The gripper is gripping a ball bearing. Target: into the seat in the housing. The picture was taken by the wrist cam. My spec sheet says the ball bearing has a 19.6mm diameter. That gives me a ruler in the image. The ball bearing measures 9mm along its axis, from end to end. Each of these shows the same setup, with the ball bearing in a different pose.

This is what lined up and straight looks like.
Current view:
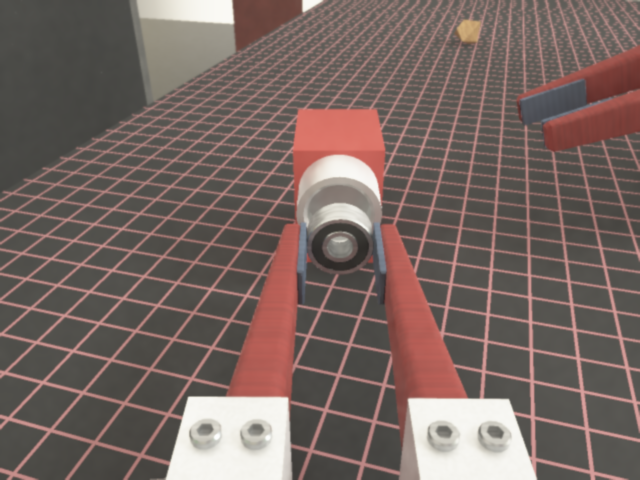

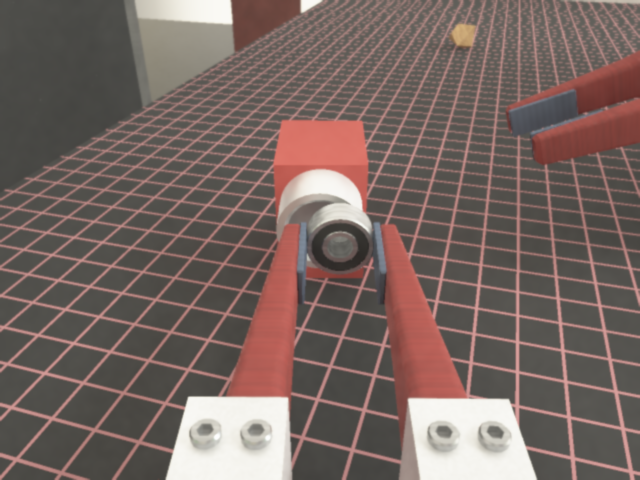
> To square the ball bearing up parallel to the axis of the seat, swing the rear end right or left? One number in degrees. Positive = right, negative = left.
0
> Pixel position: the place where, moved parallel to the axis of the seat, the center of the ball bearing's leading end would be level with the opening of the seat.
(339, 227)
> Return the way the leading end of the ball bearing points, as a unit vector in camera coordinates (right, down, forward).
[0.01, -0.54, 0.84]

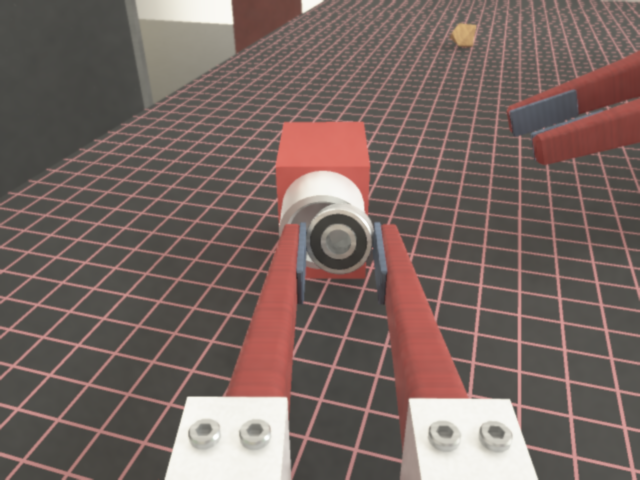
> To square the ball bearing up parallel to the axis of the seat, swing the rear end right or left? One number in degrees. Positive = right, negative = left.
8
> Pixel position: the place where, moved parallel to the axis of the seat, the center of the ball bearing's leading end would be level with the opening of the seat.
(341, 229)
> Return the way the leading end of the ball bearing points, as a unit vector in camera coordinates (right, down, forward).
[0.15, -0.24, 0.96]

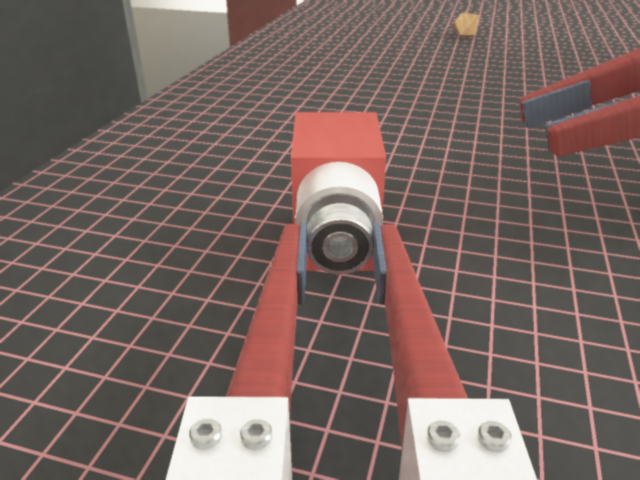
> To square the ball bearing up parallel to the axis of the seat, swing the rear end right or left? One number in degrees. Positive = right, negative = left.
0
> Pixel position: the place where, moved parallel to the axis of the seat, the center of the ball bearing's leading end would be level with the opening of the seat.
(339, 225)
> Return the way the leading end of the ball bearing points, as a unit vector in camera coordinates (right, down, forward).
[0.00, -0.55, 0.84]

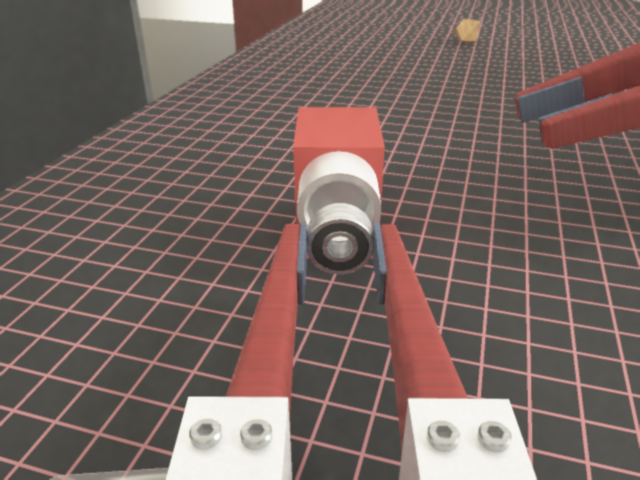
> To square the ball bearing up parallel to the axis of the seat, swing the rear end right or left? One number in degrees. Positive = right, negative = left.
0
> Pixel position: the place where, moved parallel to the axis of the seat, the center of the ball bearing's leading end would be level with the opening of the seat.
(339, 211)
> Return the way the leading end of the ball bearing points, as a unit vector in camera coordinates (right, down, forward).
[0.01, -0.54, 0.84]

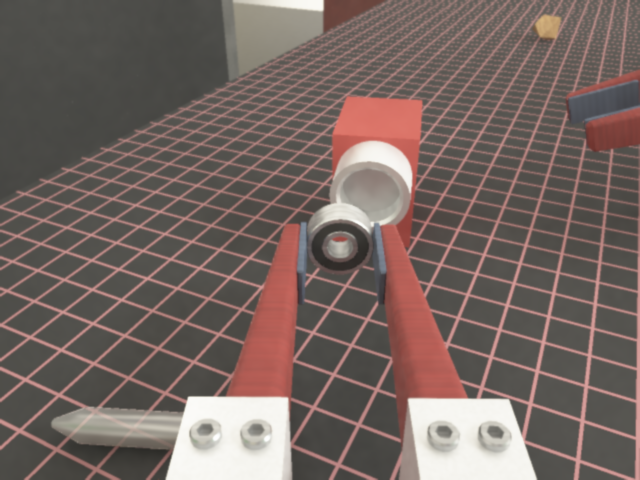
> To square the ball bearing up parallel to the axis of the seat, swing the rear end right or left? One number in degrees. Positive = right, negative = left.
-9
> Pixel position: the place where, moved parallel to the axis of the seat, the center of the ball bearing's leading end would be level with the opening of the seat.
(349, 194)
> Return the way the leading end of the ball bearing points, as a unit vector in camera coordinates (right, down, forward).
[0.01, -0.54, 0.84]
